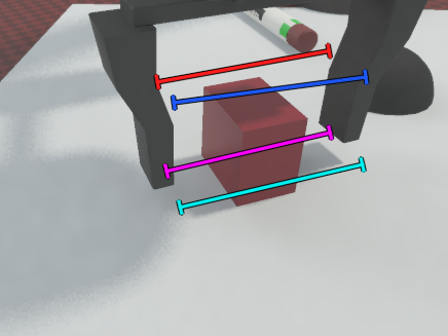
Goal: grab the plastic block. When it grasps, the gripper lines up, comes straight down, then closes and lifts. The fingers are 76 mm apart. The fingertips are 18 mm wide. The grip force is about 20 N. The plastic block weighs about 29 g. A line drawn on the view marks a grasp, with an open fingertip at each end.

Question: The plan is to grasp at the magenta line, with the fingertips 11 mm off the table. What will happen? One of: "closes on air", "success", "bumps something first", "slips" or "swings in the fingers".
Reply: success
